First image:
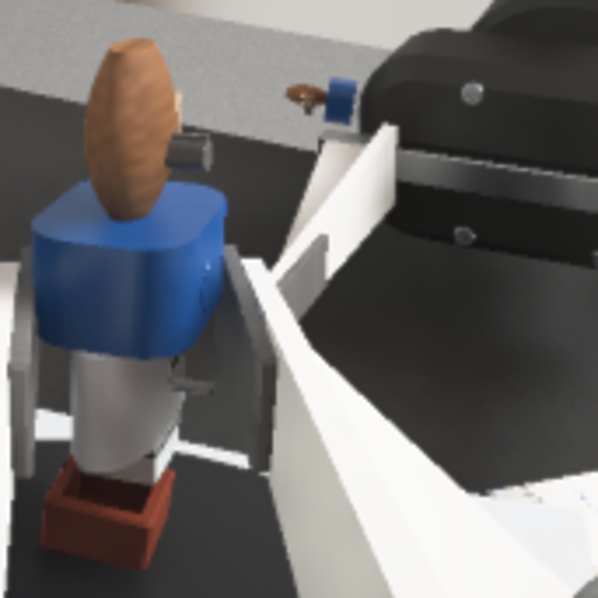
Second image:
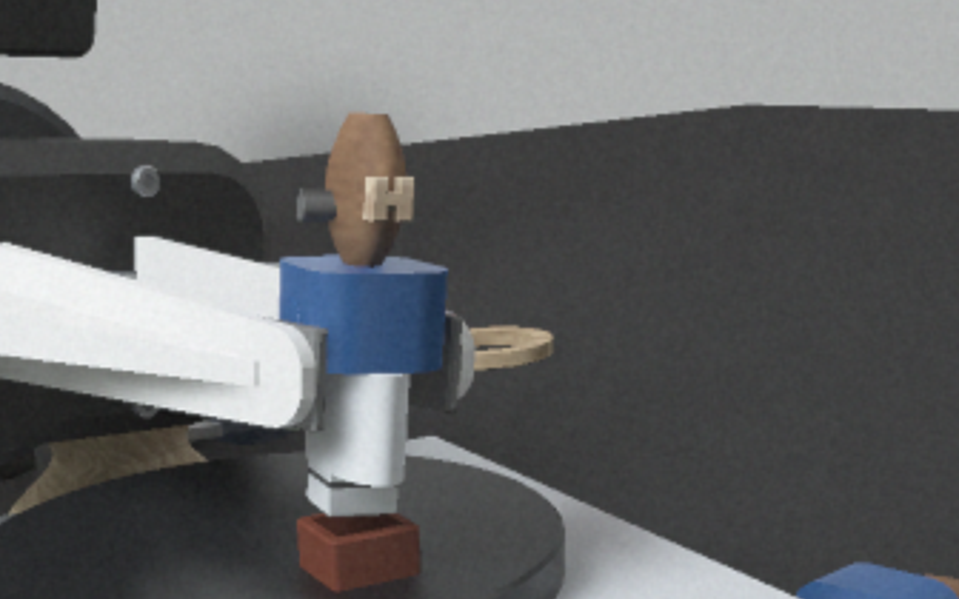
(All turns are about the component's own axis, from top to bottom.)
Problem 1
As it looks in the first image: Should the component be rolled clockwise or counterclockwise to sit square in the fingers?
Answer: counterclockwise
